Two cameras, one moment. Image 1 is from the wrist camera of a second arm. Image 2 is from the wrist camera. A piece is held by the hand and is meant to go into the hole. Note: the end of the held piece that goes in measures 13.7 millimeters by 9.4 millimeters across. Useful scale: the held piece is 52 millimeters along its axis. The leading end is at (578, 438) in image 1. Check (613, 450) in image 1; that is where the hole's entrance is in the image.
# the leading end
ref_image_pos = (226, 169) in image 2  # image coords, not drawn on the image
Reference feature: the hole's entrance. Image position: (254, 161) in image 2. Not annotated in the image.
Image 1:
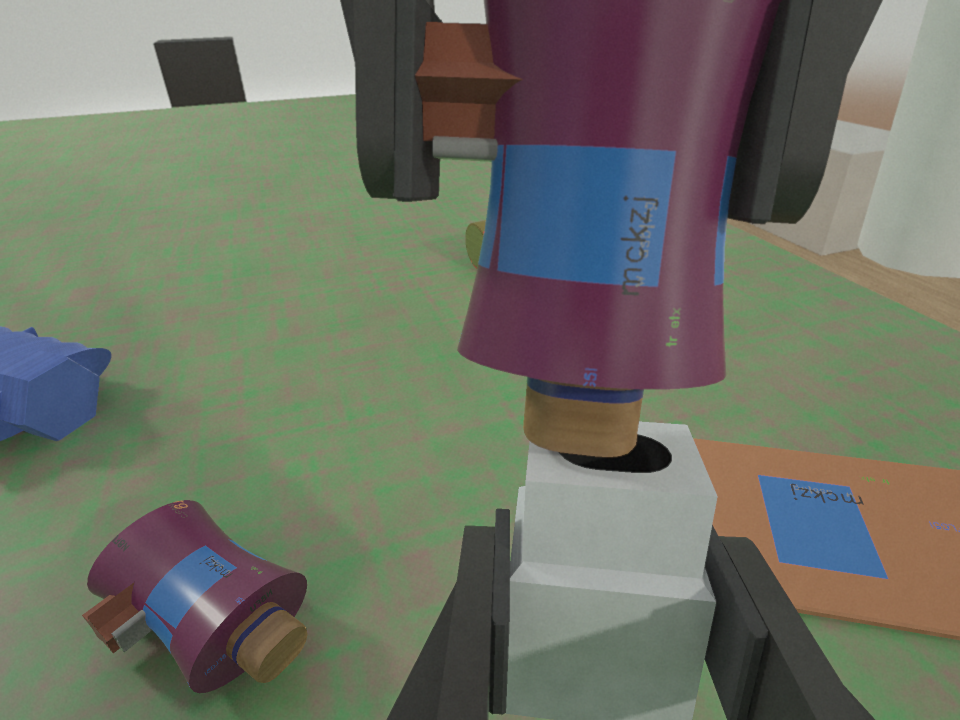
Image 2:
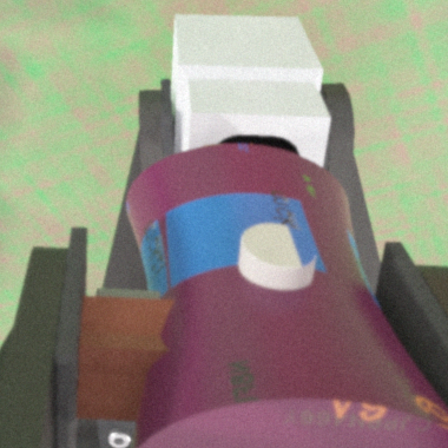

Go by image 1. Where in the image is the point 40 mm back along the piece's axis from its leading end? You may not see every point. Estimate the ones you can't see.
(618, 82)
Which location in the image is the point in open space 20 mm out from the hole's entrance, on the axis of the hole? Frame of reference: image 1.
(630, 293)
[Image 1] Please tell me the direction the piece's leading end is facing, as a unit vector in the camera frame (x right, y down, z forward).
[-0.05, 0.96, 0.28]
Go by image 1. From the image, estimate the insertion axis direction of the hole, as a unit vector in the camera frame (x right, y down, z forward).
[-0.01, 0.93, 0.36]
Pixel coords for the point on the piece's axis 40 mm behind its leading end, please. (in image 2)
(279, 375)
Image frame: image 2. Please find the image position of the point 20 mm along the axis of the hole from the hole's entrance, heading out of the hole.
(274, 250)
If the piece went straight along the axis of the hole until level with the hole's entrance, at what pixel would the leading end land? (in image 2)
(225, 163)
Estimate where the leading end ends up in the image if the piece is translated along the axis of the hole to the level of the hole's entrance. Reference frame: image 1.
(577, 450)
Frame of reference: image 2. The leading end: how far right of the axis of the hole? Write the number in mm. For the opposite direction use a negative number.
-4
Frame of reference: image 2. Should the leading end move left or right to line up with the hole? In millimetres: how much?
Right, 4 mm
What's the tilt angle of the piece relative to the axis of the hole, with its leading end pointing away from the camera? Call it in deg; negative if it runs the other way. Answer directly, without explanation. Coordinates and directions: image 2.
5
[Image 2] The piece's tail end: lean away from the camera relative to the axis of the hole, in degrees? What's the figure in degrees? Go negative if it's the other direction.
-5
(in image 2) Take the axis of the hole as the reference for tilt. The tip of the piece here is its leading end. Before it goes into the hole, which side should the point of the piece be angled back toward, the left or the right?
It should be angled back toward the right.
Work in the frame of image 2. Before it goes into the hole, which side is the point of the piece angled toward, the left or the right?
It's angled toward the left.
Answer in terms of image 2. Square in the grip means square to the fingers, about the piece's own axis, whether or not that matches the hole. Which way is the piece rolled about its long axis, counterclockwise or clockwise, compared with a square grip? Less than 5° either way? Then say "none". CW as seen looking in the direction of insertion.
none
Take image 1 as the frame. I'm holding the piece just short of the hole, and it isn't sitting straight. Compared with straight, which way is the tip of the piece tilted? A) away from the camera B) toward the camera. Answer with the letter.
B
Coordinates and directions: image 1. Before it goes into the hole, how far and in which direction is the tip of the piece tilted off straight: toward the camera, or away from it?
5° toward the camera
